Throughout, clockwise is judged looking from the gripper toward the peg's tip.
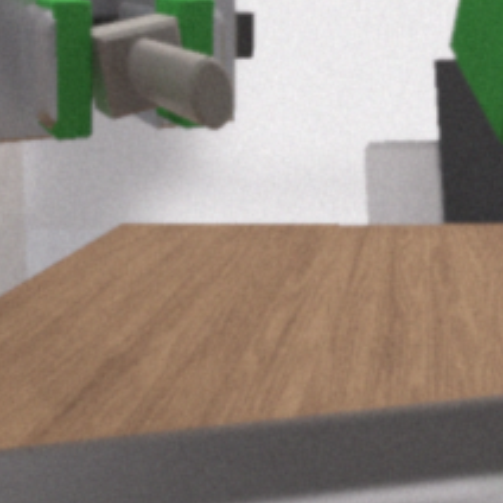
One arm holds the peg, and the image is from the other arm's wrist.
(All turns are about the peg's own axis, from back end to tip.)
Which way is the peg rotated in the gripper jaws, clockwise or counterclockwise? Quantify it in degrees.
10.9 degrees clockwise
